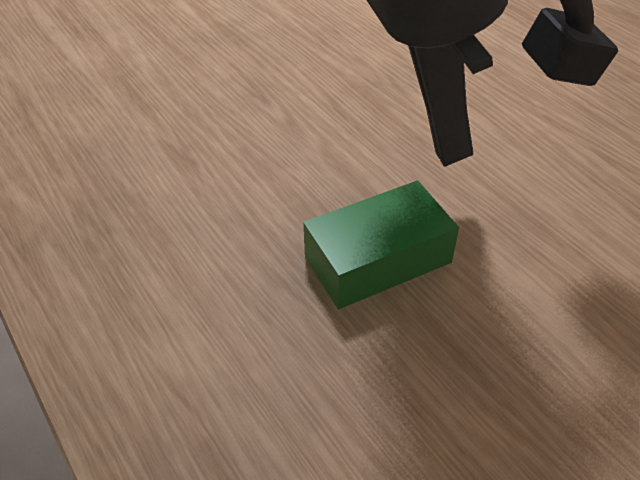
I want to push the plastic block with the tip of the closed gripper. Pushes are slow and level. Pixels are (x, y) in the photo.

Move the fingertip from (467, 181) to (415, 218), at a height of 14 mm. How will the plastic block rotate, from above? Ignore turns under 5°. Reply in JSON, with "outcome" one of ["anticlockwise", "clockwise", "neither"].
{"outcome": "neither"}
